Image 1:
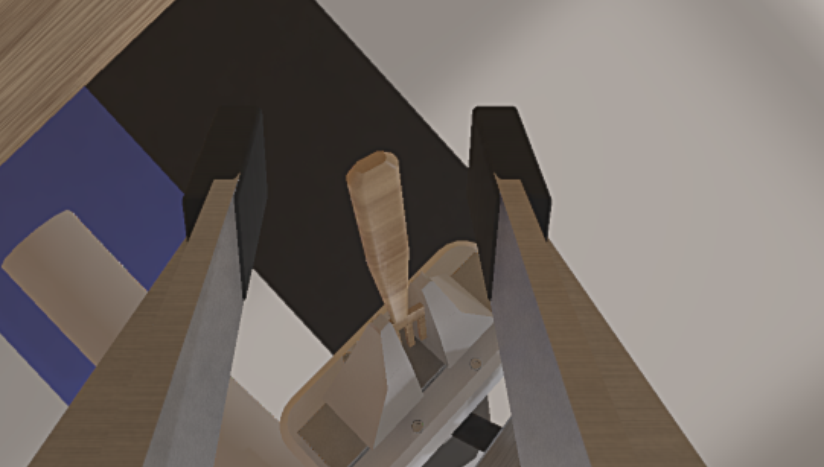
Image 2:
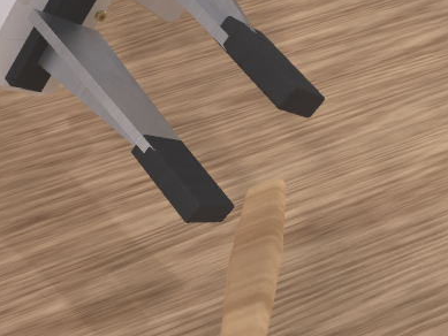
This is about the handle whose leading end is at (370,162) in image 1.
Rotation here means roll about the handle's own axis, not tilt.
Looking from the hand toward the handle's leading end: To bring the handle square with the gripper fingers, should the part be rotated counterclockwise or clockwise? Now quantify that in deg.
16 degrees clockwise
